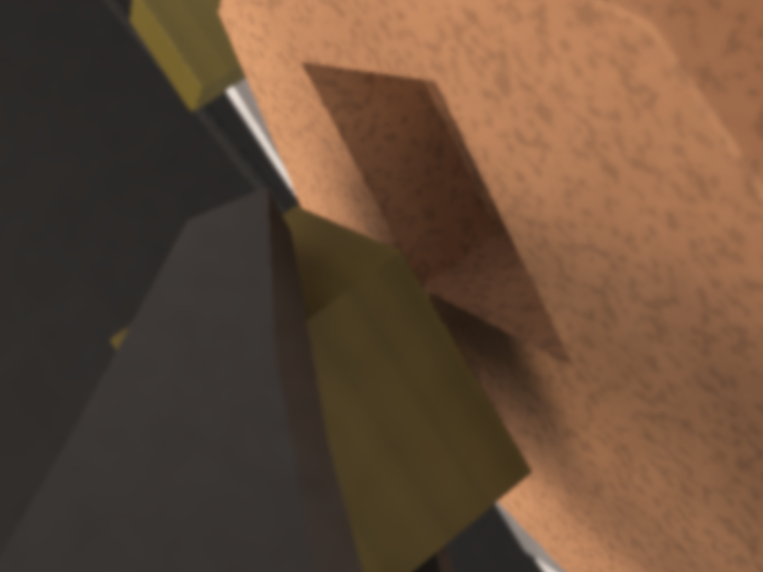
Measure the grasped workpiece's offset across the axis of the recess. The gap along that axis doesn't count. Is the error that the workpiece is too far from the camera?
Yes

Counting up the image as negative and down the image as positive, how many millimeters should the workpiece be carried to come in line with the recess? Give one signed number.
-11 mm

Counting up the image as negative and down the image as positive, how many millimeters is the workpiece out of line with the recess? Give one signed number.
+11 mm
